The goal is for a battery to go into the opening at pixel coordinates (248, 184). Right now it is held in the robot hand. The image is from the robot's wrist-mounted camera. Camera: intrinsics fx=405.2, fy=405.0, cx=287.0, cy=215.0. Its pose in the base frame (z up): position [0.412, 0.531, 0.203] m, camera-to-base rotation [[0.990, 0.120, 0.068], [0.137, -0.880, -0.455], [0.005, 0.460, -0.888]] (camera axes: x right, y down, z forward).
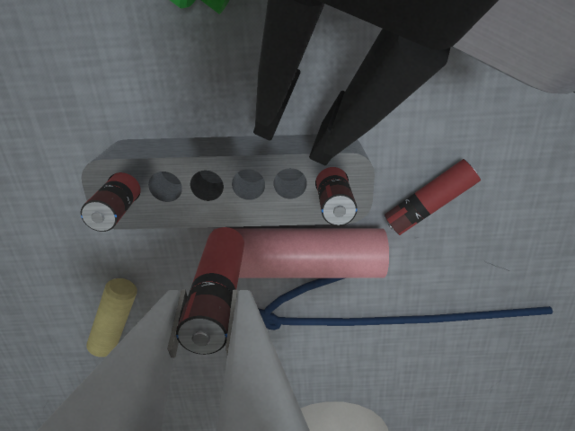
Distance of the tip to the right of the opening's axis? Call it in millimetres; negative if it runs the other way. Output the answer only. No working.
-3.8
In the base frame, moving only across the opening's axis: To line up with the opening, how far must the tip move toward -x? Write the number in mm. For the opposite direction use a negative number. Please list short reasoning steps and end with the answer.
Move to the right ≈ 3.8 mm, along [0.99, -0.11, 0.00]
Move away from the viewer ≈ -9.1 mm, along [-0.11, -0.99, 0.00]
x: 3.8 × 0.99 + -9.1 × -0.11 = 4.8 mm
=> -4.8
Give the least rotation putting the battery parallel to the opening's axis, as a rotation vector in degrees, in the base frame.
[0, 0, 0]
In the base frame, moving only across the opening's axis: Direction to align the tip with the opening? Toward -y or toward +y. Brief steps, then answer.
Move to the right ≈ 3.8 mm, along [0.99, -0.11, 0.00]
Move away from the viewer ≈ -9.1 mm, along [-0.11, -0.99, 0.00]
y: 3.8 × -0.11 + -9.1 × -0.99 = 8.6 mm
=> +y
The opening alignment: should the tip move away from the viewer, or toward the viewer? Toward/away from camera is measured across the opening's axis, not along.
toward
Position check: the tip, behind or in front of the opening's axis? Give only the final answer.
behind
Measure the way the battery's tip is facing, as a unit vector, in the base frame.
[0.01, 0.00, -1.00]
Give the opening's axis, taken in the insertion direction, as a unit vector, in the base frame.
[0.00, 0.00, -1.00]
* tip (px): (226, 242)
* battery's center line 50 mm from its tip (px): (201, 336)
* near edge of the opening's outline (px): (252, 169)
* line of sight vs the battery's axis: 32 degrees
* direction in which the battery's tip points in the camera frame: [0.00, -0.46, 0.89]
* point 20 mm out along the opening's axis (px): (244, 203)
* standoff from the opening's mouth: 38.5 mm
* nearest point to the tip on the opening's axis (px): (240, 224)
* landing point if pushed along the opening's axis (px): (236, 200)
